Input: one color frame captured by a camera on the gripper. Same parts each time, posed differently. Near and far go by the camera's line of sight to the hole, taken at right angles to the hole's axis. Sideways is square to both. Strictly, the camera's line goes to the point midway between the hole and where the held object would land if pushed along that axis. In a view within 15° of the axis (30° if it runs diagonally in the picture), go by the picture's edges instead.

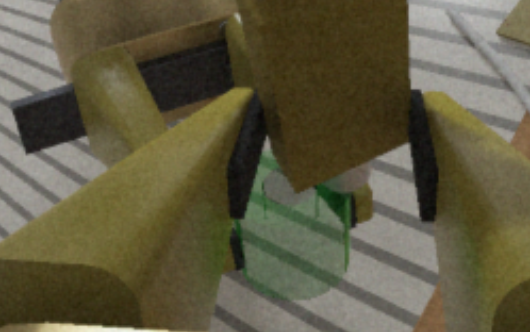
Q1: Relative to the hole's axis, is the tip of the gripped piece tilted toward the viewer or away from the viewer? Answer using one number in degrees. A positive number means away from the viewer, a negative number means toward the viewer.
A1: 9.0
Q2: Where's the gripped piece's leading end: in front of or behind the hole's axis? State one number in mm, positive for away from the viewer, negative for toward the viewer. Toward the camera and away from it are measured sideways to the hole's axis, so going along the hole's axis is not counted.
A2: 0.4
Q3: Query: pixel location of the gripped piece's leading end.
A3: [344, 172]
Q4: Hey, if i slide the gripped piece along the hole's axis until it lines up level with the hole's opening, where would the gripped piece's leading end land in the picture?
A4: [344, 182]

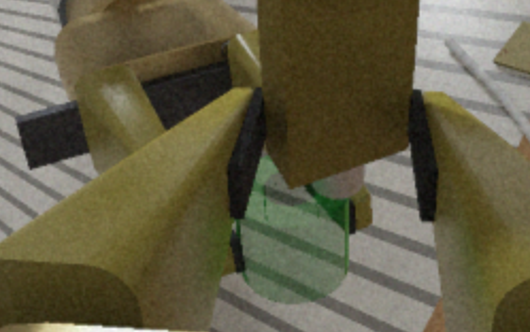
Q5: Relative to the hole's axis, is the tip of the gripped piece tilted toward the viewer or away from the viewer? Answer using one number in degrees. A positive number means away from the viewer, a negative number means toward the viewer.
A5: 4.0
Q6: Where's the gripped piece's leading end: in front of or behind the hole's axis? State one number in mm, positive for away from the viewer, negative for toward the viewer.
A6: -4.4
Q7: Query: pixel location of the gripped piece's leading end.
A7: [337, 180]
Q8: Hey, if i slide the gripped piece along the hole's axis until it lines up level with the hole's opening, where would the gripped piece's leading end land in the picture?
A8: [337, 199]

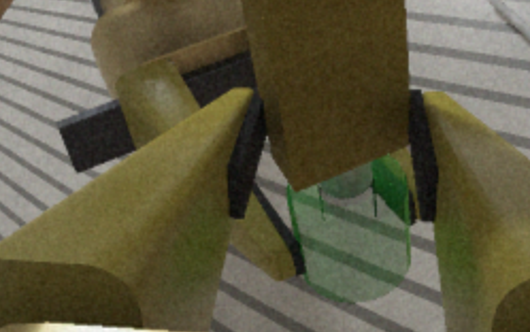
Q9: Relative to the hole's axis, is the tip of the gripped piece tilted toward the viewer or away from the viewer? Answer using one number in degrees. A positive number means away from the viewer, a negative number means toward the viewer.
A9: 0.0
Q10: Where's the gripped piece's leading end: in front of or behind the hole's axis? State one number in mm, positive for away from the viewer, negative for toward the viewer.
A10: 0.2
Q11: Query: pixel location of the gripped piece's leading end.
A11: [345, 180]
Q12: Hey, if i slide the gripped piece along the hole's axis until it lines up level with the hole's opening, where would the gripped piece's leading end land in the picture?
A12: [346, 185]

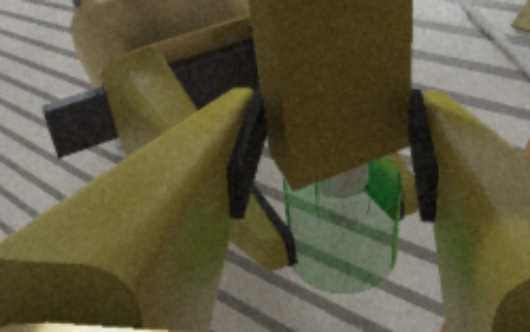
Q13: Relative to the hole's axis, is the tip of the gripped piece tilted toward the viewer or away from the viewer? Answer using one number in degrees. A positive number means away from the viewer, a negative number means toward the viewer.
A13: 0.8
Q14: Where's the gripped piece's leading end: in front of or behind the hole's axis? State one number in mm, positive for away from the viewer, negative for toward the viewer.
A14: -4.2
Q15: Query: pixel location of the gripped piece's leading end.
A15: [341, 179]
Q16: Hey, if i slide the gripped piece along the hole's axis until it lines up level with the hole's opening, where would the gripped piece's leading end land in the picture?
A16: [342, 194]

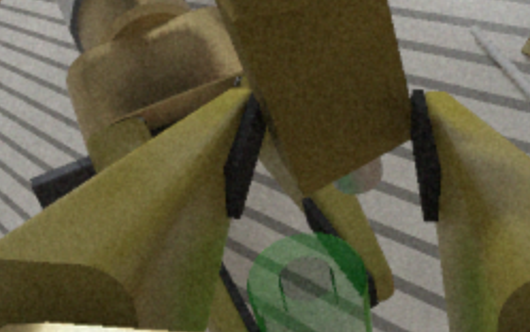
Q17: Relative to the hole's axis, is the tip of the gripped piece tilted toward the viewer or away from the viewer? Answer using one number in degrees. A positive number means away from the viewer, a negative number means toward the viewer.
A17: 2.2
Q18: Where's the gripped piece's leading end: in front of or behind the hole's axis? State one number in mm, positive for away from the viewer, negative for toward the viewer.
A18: 13.2
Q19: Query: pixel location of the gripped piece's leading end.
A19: [357, 174]
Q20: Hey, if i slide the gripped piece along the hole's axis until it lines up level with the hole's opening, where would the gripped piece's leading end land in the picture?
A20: [362, 221]

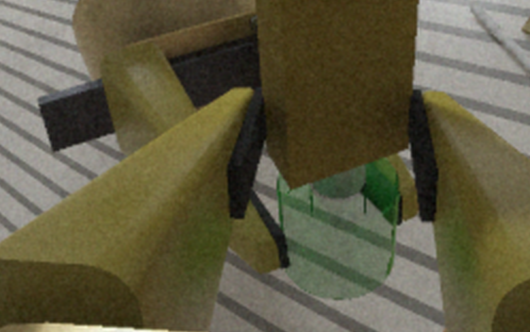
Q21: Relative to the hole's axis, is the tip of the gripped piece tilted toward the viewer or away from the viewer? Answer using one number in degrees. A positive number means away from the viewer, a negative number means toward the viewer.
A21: 0.0
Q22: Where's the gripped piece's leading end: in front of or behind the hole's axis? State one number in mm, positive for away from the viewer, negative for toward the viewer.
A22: 0.0
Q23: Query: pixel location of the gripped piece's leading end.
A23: [338, 180]
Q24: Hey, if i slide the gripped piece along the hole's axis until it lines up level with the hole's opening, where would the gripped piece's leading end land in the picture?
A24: [338, 181]

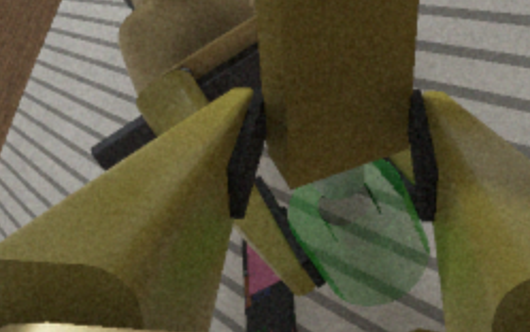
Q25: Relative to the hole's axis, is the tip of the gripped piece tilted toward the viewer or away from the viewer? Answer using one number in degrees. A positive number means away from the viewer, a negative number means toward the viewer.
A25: -0.9
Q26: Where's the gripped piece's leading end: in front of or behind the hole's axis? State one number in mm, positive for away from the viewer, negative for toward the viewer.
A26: 2.4
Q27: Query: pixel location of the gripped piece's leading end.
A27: [338, 180]
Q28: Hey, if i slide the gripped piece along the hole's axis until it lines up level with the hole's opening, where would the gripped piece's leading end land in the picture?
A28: [344, 191]

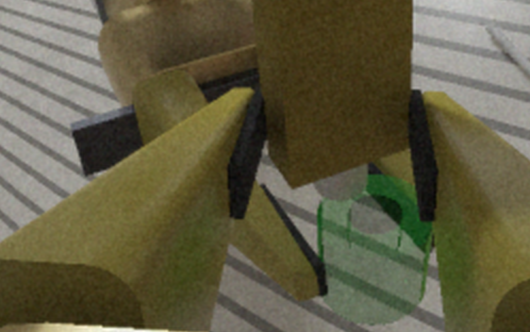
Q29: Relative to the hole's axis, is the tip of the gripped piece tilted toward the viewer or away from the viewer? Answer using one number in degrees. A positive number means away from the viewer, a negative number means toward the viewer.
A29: -3.2
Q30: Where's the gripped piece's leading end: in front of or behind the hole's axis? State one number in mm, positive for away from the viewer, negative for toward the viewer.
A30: -1.4
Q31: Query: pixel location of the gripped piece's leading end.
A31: [340, 183]
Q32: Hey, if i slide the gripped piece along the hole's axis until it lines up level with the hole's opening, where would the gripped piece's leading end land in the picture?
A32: [340, 218]
